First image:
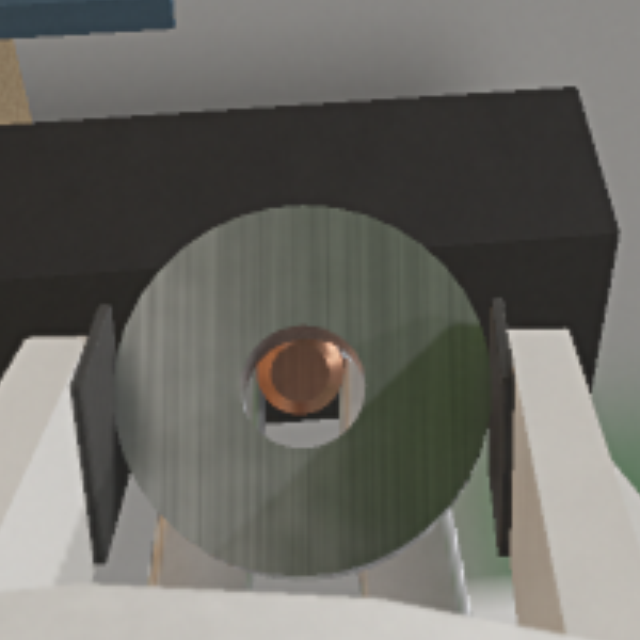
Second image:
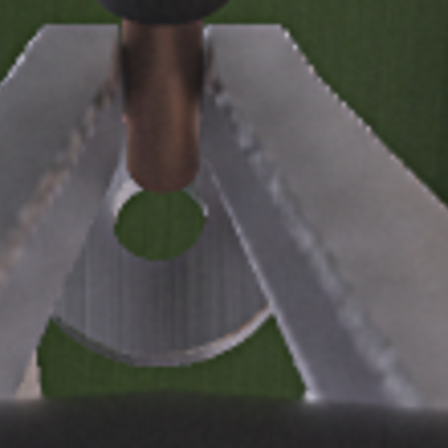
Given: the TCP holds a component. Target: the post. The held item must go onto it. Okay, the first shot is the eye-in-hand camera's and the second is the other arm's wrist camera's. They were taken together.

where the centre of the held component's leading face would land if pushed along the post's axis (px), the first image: (306, 390)
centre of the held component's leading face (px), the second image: (158, 215)
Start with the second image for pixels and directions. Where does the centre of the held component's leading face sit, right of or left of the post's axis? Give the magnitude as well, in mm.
0.5 mm left
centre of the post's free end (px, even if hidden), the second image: (162, 171)
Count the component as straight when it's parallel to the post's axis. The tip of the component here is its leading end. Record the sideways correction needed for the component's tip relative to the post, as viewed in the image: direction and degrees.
Right, 3°
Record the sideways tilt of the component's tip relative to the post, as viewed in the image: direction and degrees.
Left, 3°
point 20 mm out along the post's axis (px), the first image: (298, 400)
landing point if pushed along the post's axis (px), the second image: (157, 183)
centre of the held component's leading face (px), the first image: (306, 397)
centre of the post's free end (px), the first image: (300, 373)
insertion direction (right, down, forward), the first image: [-0.07, -0.12, 0.99]
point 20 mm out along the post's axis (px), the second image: (162, 276)
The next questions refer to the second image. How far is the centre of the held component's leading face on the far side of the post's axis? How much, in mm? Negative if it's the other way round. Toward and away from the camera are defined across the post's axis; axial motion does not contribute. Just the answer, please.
-1.6
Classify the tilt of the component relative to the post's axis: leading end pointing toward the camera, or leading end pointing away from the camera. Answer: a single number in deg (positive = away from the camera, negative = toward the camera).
-19
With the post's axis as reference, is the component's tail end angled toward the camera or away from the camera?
away
